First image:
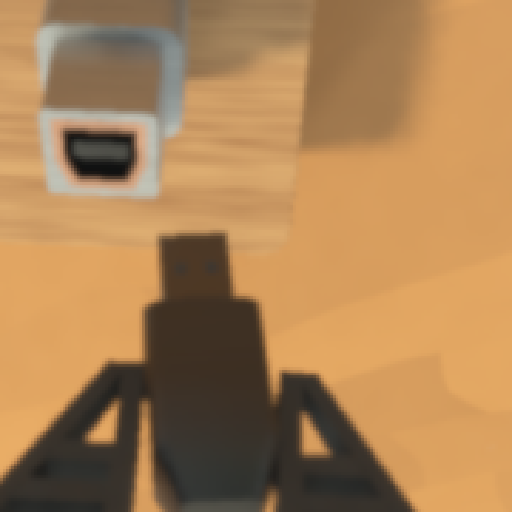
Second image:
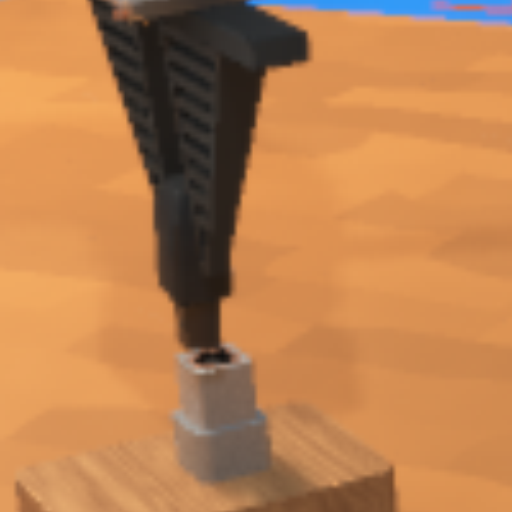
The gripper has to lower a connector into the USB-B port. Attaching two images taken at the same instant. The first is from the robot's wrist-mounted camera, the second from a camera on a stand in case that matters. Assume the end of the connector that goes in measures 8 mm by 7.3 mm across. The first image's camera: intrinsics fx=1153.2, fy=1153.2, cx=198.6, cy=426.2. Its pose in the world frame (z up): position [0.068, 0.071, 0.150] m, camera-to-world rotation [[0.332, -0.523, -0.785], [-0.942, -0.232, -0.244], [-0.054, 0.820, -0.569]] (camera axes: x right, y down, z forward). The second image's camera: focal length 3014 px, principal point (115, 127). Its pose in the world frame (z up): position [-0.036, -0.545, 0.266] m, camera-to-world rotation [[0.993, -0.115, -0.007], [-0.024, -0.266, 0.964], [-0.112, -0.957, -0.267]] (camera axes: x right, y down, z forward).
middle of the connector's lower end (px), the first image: (191, 253)
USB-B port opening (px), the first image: (100, 155)
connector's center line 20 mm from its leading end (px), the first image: (206, 388)
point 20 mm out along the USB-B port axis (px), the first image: (81, 283)
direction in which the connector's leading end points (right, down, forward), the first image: [-0.08, -0.82, 0.57]
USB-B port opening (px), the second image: (213, 358)
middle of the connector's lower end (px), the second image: (198, 342)
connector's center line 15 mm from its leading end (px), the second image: (194, 277)
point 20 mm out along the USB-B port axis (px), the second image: (203, 269)
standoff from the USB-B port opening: 8.4 mm
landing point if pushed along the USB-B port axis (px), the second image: (202, 381)
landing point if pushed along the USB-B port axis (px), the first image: (195, 203)

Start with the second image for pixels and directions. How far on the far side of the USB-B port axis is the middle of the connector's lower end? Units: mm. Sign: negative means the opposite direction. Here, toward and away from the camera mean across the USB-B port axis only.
-12.9

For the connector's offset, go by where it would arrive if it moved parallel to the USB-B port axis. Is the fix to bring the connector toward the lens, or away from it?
Away from the lens, 12.9 mm.

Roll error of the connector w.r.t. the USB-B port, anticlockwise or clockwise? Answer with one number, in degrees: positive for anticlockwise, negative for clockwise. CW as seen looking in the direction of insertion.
-1.0

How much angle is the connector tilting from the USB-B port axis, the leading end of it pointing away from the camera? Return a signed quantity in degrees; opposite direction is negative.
7.4

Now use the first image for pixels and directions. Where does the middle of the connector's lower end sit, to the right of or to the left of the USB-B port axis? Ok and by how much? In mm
11.9 mm right

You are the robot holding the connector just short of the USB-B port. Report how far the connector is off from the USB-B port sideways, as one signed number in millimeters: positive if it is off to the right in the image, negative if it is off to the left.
+11.9 mm
